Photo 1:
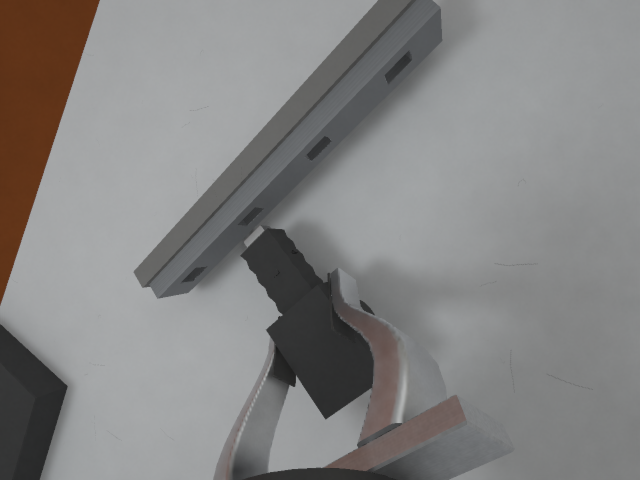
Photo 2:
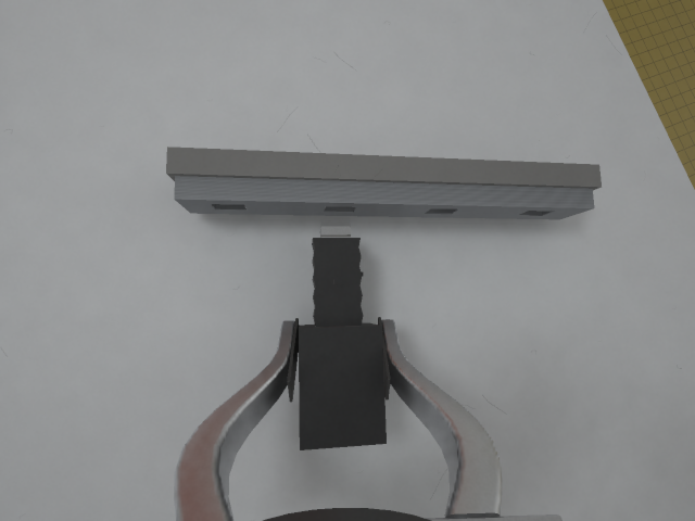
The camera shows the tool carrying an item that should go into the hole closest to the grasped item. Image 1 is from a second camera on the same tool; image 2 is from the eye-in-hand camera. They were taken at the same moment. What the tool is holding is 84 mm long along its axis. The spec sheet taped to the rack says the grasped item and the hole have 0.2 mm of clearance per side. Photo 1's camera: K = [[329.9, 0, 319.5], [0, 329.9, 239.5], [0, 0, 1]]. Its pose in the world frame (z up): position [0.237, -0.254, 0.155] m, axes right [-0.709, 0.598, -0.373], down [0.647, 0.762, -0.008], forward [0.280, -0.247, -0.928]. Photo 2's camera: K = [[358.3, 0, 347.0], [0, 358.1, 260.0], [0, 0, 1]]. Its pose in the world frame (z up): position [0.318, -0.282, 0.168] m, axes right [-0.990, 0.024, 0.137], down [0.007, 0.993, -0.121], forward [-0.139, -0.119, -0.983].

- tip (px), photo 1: (256, 233)
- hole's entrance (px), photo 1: (251, 217)
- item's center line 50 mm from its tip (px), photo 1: (317, 318)
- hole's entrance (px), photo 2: (339, 209)
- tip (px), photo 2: (334, 228)
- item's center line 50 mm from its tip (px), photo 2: (337, 347)
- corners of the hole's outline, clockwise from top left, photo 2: (326, 206), (356, 207), (353, 212), (324, 211)
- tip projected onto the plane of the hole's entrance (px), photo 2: (334, 209)
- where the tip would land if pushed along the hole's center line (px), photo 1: (246, 220)
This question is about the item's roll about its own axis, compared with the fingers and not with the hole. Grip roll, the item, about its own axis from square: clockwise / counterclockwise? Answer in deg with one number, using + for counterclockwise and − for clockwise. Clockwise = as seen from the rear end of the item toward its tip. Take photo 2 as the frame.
-5
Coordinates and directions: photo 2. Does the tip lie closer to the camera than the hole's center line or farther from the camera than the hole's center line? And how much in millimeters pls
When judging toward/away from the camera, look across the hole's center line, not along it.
closer, 1 mm
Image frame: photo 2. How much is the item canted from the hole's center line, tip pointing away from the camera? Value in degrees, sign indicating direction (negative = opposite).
1
